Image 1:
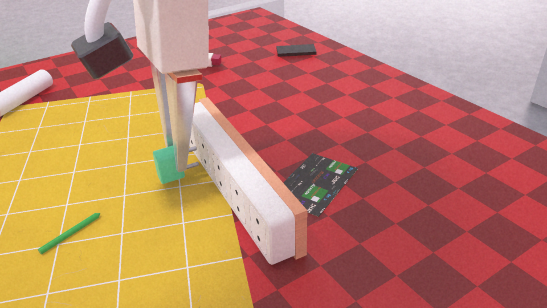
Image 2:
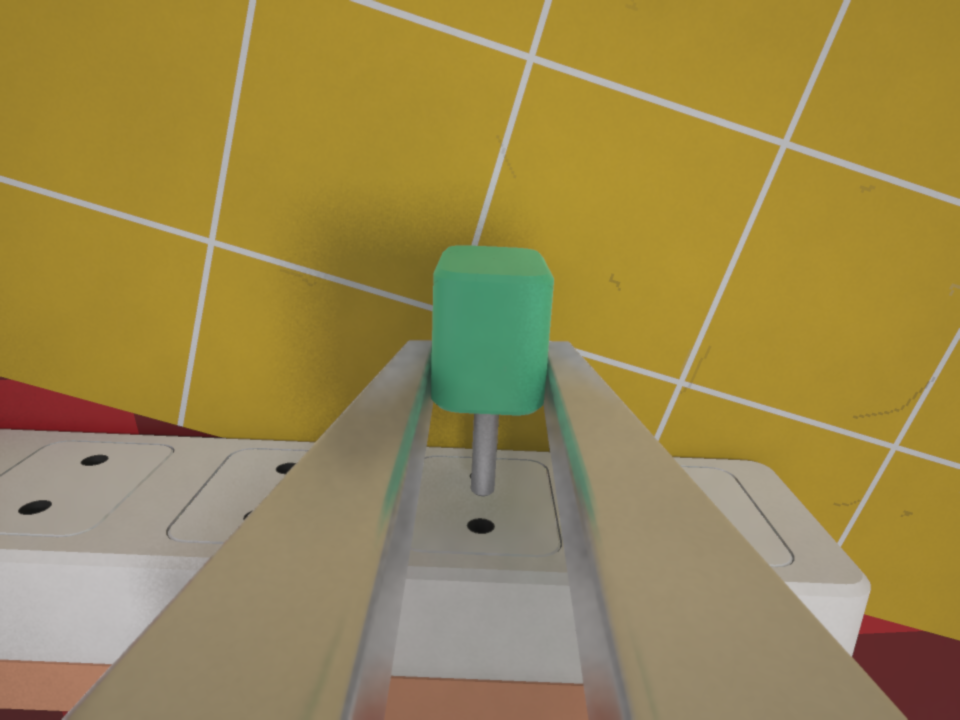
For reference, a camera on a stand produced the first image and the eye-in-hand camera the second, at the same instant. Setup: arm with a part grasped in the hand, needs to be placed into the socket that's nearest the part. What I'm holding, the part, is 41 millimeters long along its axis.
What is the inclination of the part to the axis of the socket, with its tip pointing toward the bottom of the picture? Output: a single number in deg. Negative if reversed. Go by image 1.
0.1

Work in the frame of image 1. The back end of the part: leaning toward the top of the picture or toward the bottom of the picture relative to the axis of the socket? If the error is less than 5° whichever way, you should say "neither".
neither

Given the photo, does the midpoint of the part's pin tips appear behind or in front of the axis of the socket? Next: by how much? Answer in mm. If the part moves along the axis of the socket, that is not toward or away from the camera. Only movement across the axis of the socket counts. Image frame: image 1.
0 mm

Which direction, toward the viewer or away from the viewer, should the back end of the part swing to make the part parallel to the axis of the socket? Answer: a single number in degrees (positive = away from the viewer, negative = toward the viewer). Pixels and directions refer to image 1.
-0.3

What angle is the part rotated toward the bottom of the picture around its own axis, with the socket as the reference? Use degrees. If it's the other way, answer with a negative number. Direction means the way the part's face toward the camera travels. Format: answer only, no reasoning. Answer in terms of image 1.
0.0

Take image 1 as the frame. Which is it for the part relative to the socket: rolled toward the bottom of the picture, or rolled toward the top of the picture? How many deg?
0.0°
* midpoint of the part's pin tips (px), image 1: [197, 155]
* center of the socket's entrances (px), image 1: [204, 153]
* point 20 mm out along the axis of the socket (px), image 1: [185, 159]
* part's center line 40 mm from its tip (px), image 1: [158, 167]
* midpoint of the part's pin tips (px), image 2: [482, 467]
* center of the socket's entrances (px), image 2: [481, 499]
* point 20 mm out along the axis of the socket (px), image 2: [485, 407]
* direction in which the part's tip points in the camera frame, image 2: [-0.05, 0.95, 0.31]
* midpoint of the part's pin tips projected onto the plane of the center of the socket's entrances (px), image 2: [481, 499]
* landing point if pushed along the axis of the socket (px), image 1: [204, 153]
